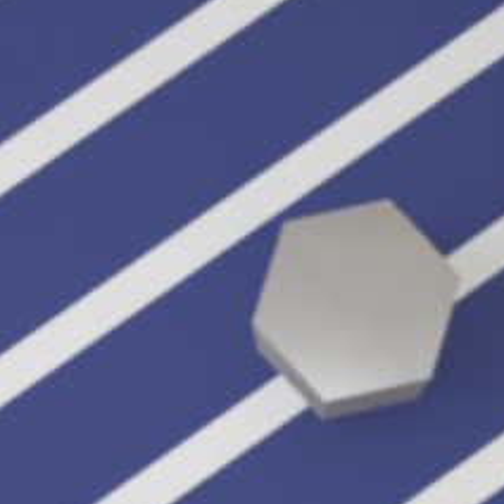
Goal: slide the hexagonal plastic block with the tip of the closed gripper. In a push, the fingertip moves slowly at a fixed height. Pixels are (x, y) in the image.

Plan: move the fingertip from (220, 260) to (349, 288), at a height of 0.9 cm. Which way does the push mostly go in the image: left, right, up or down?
right

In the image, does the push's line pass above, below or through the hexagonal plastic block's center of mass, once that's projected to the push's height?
Above it

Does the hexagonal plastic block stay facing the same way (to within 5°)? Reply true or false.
false
